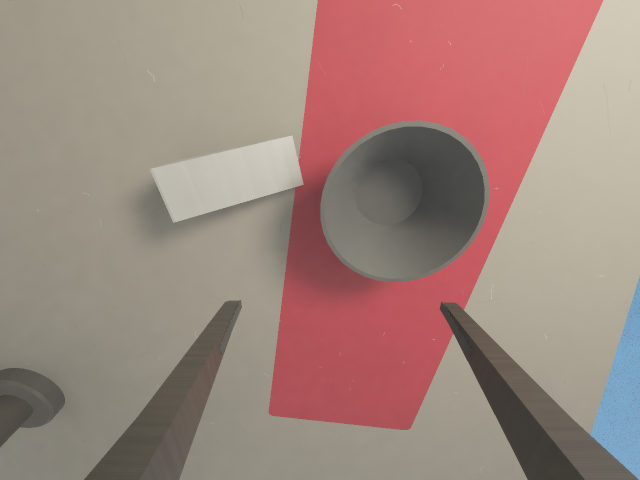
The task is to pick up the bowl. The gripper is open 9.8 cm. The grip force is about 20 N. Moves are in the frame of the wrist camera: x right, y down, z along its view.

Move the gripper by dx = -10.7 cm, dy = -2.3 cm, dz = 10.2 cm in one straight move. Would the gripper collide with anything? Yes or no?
No

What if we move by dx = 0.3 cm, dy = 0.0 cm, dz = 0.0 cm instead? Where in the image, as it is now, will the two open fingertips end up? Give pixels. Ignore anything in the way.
(248, 303) and (447, 305)

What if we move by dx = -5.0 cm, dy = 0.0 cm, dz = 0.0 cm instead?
(139, 303) and (337, 305)

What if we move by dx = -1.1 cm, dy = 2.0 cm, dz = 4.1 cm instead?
(242, 319) and (395, 321)

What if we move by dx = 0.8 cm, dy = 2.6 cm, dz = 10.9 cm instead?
(285, 305) and (396, 306)
